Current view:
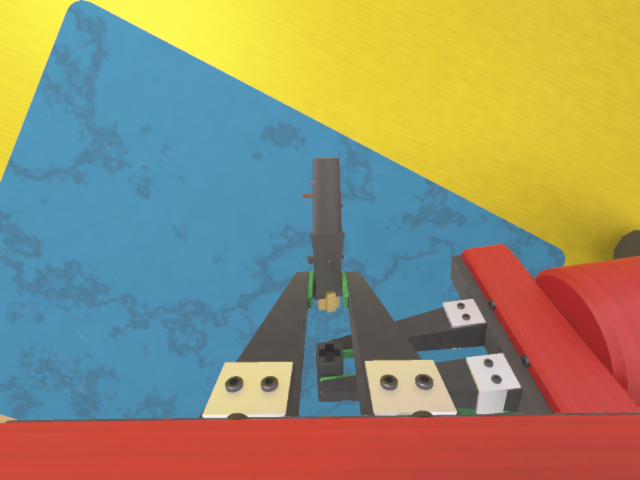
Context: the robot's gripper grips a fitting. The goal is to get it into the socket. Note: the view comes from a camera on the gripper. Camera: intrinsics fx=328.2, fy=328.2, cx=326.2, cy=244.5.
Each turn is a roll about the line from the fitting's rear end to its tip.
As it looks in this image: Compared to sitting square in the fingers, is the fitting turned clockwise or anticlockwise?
Anticlockwise
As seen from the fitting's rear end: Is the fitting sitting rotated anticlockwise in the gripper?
Yes
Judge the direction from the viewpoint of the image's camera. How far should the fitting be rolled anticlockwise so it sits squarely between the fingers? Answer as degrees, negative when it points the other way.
-17
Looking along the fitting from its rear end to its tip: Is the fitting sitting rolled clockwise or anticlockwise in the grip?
Anticlockwise
